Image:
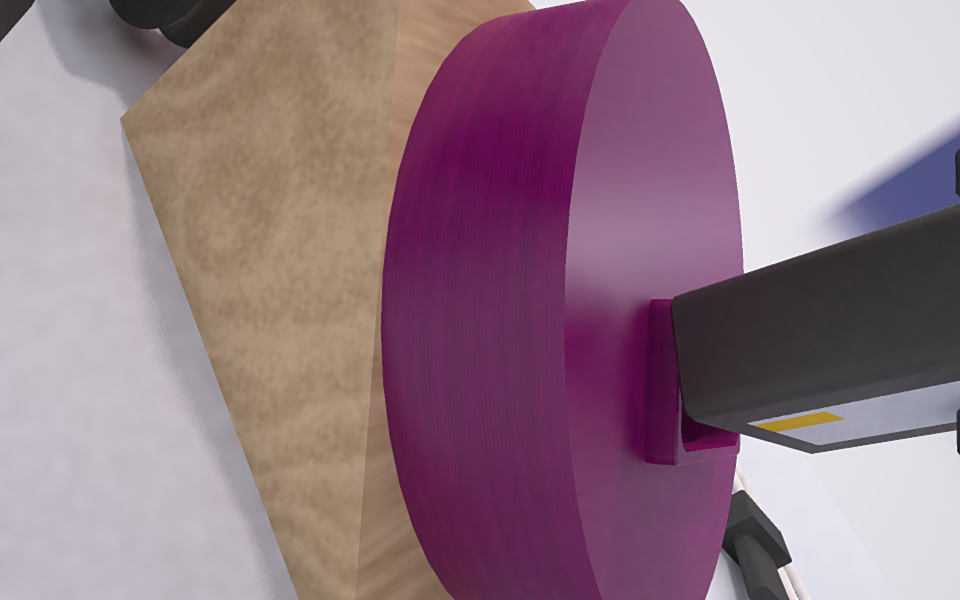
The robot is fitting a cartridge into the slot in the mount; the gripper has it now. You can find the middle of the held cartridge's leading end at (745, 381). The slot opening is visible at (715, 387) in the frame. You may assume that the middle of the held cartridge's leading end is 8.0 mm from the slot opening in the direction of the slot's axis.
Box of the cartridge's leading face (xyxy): [668, 298, 811, 451]
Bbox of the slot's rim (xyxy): [680, 312, 741, 452]
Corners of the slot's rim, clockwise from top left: (684, 312), (741, 338), (738, 445), (680, 452)
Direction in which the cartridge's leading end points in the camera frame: [-0.71, 0.28, 0.64]
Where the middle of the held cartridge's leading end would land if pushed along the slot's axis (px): (696, 379)
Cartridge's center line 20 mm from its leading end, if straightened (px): (881, 387)
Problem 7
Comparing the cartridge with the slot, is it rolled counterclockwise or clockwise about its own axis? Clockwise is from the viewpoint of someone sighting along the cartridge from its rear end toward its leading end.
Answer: Clockwise
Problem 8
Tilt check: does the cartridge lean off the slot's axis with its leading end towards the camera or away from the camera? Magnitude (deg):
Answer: 15.0° away
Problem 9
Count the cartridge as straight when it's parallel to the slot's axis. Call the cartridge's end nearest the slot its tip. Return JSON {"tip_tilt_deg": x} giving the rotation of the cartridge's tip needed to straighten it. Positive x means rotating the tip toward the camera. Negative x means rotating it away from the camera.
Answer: {"tip_tilt_deg": 15.0}
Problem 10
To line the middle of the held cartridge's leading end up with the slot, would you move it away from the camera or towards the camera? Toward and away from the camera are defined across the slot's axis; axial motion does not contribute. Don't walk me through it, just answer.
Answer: Away
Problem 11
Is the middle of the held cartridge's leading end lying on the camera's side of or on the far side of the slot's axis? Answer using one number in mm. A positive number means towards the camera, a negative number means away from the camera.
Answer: 14.1
